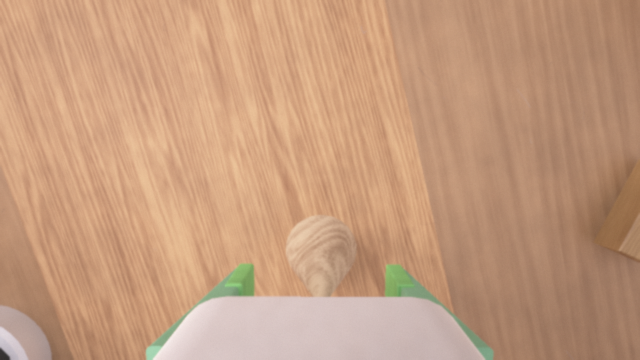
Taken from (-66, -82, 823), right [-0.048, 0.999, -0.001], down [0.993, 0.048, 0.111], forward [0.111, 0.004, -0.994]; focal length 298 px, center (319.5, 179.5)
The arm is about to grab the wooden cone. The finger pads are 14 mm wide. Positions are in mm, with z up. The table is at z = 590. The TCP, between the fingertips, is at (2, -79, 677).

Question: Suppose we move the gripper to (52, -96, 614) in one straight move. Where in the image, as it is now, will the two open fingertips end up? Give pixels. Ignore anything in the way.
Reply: (249, 305) and (339, 306)

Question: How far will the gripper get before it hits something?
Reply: All the way

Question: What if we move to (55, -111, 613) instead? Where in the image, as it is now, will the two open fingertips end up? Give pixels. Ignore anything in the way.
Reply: (228, 308) and (318, 308)

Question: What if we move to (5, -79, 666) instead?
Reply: (258, 276) and (380, 277)
